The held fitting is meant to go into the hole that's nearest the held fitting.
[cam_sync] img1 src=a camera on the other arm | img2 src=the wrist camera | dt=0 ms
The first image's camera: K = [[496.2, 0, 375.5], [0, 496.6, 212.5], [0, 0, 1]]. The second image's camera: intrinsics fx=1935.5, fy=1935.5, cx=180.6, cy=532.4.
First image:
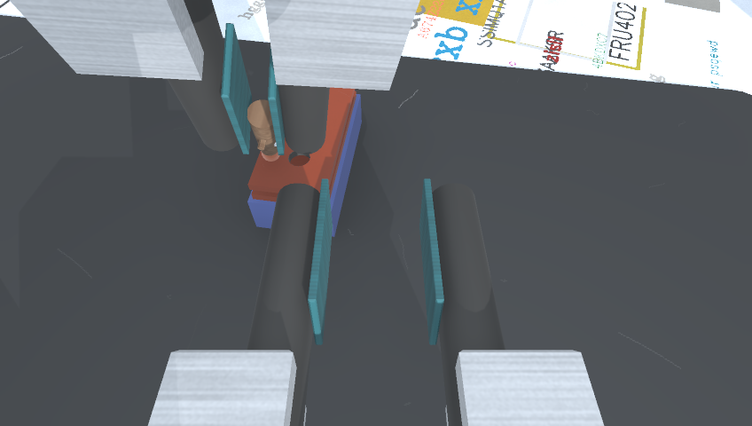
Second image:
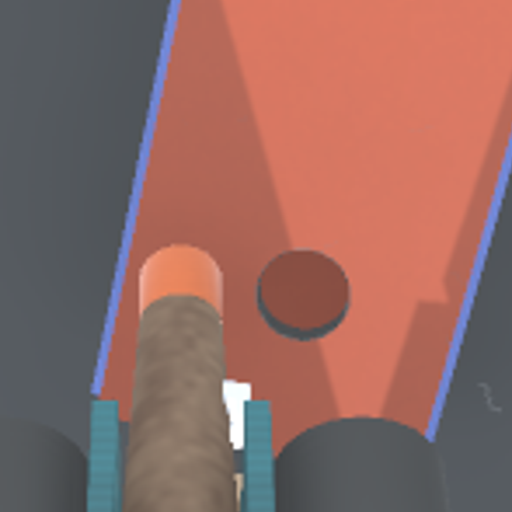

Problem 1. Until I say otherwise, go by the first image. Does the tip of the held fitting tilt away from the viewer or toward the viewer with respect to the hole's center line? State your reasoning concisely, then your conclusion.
If it were straight, the held fitting would be seen about 43° from end-on
It's seen about 20° from end-on
Its rear end leans 43 - 20 = 23° toward the viewer, so its tip points away from the viewer
Answer: away

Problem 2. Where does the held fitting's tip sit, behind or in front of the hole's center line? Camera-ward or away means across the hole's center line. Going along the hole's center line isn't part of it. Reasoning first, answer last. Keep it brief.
The first image: tip at [271, 152], hole at [299, 157]
The second image: tip at [180, 276], hole at [303, 295]
Let g be the gap along the axis, d the offset away from the first image's camera, and s the offset to the right in the first image
s ≈ -8.8 mm
In the first image it looks 3.3 mm out along the axis: 0.66 g + 0.75 d + 0.03 s = 3.3
In the second image it looks 0.6 mm out along the axis: 0.29 g - 0.88 d - 0.38 s = 0.6
Solving: g = 1.4 mm, d = 3.6 mm
Answer: behind

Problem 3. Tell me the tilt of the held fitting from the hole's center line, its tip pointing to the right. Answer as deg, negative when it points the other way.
-2

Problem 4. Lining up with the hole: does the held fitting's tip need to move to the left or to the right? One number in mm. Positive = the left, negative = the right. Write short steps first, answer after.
Tip at [271, 152], hole at [299, 157]
Gap along the axis ≈ 1.3 mm
Pushed straight in, it lands at [271, 155]
Its miss has a component of 26.3 px to the left
Scale that way ≈ 2.99 px/mm
Offset = 26.3 / 2.99 = 8.8 mm
Answer: -8.8
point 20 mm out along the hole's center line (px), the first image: [290, 114]
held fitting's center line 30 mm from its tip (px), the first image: [263, 116]
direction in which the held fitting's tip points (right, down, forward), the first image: [-0.13, 0.22, 0.97]
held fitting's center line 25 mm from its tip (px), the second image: [180, 506]
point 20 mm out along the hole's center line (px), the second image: [284, 380]
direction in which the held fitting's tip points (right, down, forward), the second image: [0.00, -0.72, 0.70]
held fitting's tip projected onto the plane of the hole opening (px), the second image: [182, 271]

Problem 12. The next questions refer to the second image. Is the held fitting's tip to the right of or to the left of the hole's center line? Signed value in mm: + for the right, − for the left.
-9.4

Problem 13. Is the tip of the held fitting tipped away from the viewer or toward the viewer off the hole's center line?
toward

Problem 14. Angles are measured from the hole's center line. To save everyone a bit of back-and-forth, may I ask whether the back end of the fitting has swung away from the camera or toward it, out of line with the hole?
Away

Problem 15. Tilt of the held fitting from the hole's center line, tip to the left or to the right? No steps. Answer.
left

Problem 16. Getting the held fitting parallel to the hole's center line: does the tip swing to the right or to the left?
right
